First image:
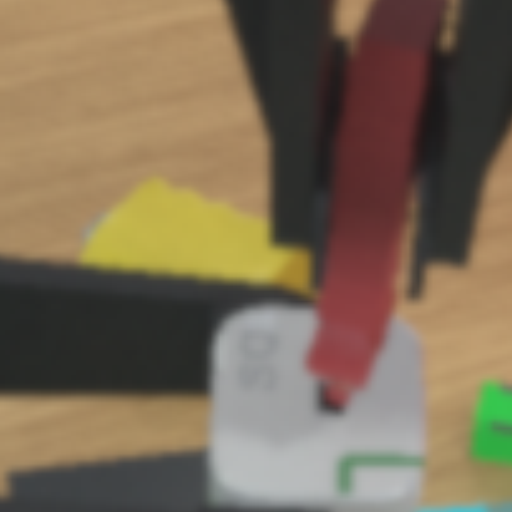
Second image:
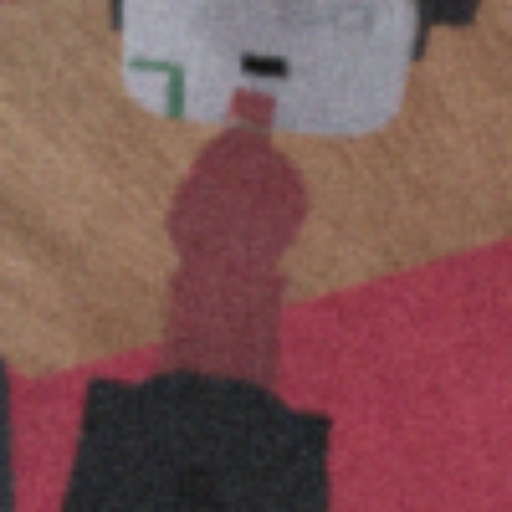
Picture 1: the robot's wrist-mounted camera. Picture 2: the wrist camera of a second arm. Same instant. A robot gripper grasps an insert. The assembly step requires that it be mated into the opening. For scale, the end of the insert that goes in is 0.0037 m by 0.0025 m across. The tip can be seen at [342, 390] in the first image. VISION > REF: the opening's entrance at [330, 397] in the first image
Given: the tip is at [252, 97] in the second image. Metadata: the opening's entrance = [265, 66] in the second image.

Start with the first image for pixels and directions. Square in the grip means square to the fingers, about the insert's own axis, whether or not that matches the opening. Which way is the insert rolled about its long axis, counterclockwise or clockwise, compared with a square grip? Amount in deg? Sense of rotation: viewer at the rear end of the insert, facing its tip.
Hard to tell from this view: probably between 36° clockwise and 1° clockwise. A closer look or another angle would help.
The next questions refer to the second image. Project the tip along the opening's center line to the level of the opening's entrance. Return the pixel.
[255, 72]
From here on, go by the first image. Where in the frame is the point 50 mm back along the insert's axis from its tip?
[394, 71]
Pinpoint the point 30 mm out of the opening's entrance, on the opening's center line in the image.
[344, 222]
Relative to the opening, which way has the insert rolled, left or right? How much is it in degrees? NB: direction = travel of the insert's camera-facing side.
Unclear from this view: somewhere between 23° left and 13° right. I'd look again from closer, or from another side.
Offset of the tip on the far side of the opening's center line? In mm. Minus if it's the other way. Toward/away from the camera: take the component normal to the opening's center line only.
-1
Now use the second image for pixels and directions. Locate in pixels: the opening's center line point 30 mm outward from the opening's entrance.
[233, 372]
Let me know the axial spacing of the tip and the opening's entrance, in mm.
3 mm
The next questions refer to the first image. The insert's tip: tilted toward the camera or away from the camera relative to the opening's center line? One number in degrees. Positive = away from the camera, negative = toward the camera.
+1
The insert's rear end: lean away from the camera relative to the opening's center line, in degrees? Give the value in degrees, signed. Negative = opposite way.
-1
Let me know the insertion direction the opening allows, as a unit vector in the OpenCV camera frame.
[-0.09, 0.62, 0.78]
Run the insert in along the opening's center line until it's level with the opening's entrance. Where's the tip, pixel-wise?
[340, 404]
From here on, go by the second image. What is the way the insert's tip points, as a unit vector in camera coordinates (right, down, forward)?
[0.08, -0.81, 0.59]
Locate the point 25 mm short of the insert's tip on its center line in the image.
[217, 355]
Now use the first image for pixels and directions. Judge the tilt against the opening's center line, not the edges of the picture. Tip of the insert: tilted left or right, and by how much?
Left by 2°
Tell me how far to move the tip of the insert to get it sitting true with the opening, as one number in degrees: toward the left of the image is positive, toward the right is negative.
-2°
